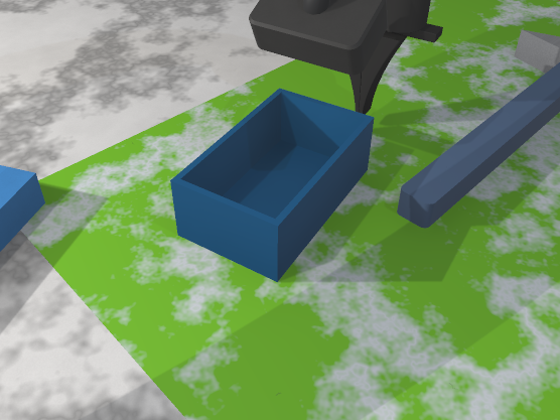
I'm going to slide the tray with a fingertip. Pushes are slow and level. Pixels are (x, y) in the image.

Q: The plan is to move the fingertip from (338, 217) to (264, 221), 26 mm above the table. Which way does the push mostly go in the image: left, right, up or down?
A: left

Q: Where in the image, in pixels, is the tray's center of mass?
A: (278, 180)

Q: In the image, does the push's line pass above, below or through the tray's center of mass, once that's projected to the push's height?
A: Below it

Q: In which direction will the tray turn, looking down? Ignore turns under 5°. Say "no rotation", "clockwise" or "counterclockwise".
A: clockwise
